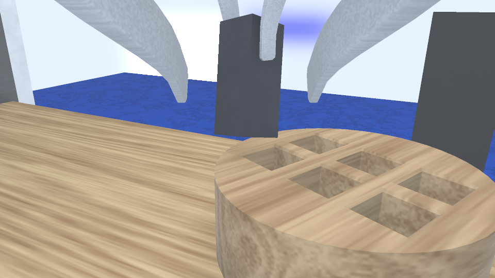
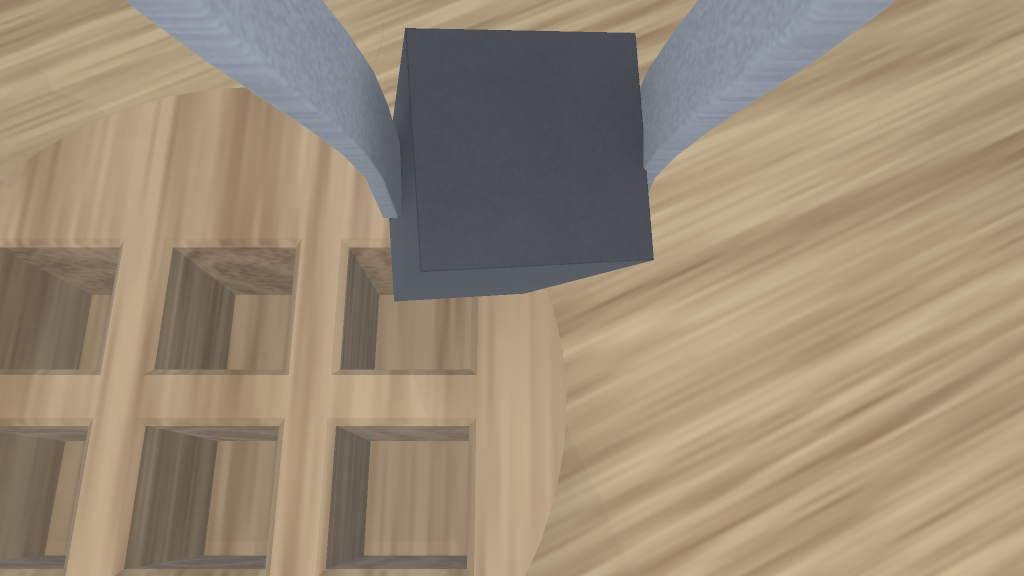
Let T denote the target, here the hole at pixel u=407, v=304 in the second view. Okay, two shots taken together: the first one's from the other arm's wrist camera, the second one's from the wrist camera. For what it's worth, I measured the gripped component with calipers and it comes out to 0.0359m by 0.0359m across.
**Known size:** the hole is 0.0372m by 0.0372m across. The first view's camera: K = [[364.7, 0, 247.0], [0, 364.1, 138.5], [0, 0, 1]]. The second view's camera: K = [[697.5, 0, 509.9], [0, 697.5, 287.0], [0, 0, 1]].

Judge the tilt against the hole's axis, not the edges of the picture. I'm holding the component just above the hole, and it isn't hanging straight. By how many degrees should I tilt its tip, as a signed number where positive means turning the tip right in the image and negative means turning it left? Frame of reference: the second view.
7°

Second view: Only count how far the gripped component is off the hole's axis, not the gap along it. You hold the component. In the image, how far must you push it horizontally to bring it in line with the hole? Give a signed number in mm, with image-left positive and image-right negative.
+20 mm

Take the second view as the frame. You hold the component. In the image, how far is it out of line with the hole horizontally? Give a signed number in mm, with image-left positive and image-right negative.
-20 mm

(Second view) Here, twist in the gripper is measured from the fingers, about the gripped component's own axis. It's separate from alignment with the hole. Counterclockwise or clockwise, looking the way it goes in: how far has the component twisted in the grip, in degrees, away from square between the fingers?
counterclockwise, 4 degrees

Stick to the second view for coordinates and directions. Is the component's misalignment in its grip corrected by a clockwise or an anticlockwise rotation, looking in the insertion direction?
Clockwise

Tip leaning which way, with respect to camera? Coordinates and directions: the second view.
Away from the camera.

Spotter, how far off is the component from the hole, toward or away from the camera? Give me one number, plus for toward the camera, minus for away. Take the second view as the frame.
-10 mm

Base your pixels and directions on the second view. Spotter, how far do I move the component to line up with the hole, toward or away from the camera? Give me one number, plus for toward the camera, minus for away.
+10 mm

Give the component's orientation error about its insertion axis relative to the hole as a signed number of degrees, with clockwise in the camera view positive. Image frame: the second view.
-5°

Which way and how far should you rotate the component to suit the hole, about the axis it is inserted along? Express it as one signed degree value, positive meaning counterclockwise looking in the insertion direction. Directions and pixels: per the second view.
-5°

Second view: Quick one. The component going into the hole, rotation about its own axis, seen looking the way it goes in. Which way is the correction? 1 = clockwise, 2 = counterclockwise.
1
